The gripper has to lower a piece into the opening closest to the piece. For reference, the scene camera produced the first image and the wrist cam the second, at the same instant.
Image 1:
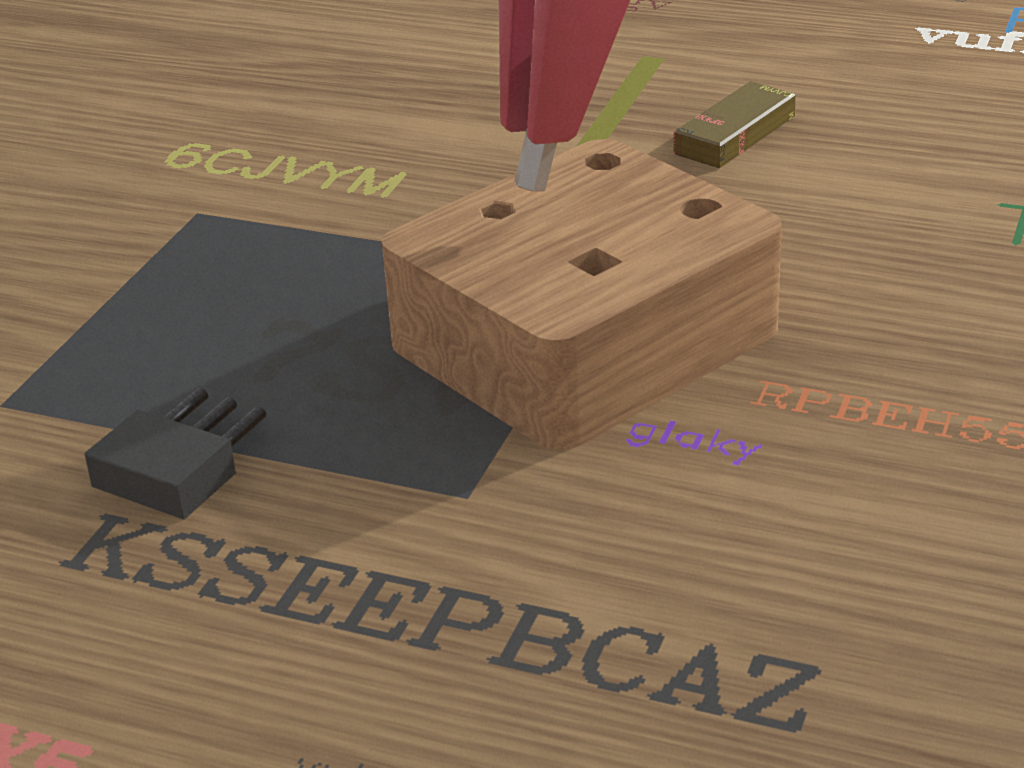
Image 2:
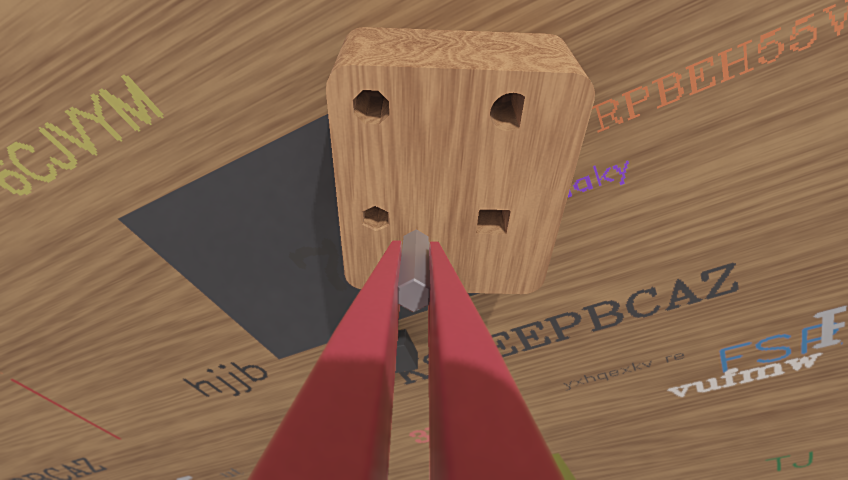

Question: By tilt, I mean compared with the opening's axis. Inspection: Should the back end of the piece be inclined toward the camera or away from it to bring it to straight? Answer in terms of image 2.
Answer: The back end should be inclined 21.1° away from the camera.
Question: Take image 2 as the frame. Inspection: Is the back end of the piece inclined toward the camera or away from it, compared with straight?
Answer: The back end is inclined 21.1° toward the camera.
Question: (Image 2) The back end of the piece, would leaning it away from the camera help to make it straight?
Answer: Yes
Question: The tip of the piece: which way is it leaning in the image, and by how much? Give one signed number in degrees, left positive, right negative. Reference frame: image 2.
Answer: -1.7°
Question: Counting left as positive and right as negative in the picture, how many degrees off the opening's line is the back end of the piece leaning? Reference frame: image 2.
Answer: 1.7°
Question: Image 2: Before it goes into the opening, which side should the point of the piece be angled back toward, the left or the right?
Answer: It should be angled back toward the left.
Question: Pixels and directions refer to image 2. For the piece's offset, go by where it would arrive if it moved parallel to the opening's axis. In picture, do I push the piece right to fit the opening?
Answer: No
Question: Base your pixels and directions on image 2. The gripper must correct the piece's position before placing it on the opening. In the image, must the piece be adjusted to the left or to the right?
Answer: To the left
